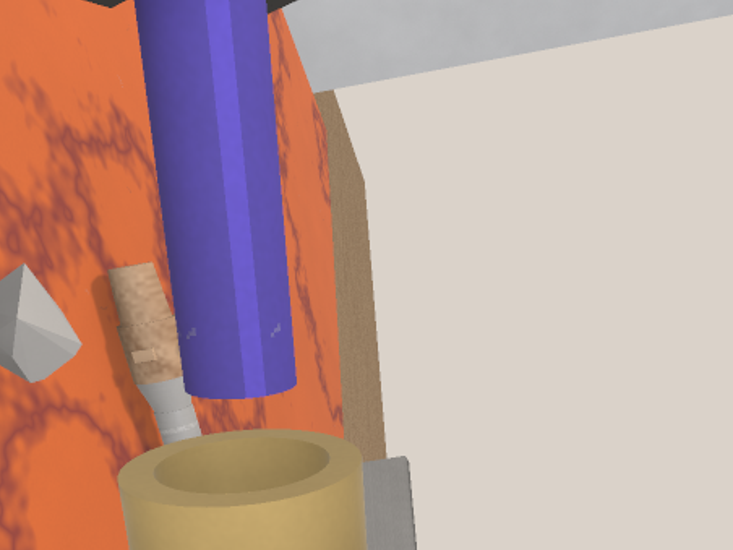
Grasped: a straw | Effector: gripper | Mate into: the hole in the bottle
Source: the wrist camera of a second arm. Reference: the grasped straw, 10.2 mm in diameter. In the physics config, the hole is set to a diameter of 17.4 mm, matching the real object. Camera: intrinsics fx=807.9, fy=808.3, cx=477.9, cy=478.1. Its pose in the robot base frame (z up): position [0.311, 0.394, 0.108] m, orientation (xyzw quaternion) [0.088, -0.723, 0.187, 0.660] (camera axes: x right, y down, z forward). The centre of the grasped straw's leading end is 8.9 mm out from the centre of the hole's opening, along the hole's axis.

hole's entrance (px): [243, 462]
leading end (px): [241, 385]
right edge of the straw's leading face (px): [296, 381]
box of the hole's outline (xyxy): [153, 437, 329, 493]
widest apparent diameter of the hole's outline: 177 px
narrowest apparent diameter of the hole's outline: 54 px
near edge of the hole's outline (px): [246, 492]
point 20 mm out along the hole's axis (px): [221, 261]
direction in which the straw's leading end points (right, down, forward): [0.00, 0.94, 0.35]
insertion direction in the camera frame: [0.00, 0.94, 0.35]
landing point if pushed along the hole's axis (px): [251, 474]

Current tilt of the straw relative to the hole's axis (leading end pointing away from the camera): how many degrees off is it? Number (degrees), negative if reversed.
0

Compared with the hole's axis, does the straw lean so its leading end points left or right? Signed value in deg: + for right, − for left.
0

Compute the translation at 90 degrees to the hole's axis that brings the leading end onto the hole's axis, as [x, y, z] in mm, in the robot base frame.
[-2.3, -2.5, -1.6]

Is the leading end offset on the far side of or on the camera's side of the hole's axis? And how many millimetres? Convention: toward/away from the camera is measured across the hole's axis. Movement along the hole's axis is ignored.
camera's side, 3.7 mm

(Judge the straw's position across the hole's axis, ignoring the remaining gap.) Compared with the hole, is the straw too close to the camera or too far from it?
Too close

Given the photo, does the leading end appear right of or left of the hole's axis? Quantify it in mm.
right, 0.6 mm

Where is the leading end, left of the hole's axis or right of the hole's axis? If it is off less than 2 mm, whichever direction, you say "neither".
neither

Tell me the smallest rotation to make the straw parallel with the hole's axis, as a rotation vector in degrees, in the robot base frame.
[0, 0, 0]
